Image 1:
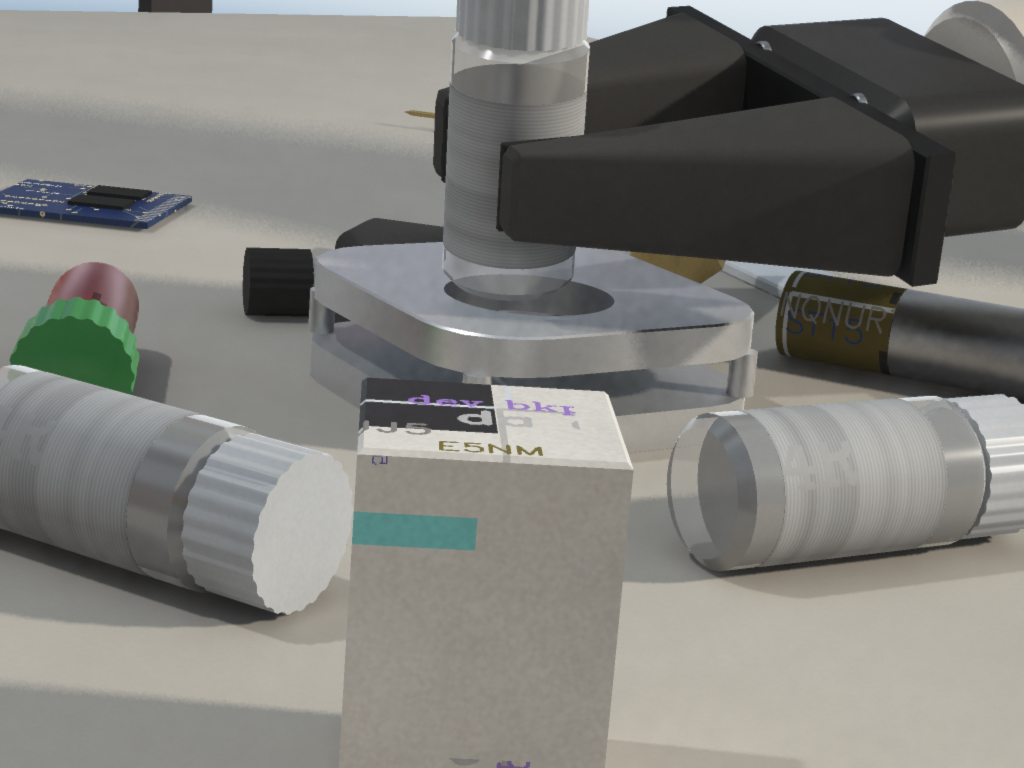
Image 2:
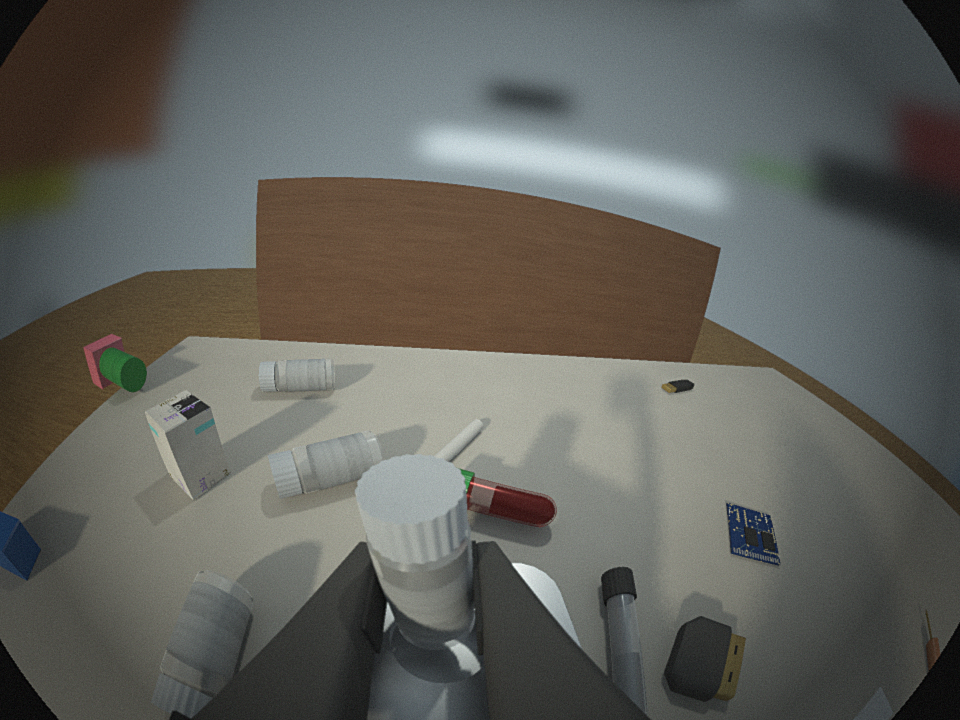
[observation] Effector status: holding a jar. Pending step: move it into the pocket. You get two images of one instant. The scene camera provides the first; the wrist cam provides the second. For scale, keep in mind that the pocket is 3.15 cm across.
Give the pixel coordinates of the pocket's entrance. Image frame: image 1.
[529, 294]

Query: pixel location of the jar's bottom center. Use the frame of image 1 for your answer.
[507, 279]

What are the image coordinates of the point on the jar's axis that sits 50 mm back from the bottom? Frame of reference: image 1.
[522, 9]

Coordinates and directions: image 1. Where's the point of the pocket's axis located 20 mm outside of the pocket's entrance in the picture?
[537, 187]

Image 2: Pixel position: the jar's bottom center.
[436, 619]

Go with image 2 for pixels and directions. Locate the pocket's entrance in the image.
[441, 638]

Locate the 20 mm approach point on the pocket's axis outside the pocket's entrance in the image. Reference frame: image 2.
[444, 615]

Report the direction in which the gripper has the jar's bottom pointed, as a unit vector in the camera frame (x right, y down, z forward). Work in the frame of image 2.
[0.02, 0.95, 0.31]

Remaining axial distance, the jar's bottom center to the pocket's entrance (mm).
3.3 mm

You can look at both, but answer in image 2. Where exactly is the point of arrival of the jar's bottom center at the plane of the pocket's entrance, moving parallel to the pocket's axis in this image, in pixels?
[435, 623]

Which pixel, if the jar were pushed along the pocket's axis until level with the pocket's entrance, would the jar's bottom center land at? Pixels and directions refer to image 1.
[506, 297]

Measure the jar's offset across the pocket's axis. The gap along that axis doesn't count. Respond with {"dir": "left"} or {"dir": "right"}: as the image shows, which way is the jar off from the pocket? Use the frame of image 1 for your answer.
{"dir": "left"}

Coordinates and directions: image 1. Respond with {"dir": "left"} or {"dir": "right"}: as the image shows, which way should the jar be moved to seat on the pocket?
{"dir": "right"}

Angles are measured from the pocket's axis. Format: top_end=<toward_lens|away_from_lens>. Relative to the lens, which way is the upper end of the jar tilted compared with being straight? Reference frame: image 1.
top_end=toward_lens

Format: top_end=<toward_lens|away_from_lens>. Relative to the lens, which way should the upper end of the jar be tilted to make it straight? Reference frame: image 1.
top_end=away_from_lens

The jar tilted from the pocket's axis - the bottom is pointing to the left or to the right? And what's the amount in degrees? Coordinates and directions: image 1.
right, 1°

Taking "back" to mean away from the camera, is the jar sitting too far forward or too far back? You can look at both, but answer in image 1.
too far forward

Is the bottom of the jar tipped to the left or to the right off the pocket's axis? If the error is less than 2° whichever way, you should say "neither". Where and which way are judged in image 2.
right
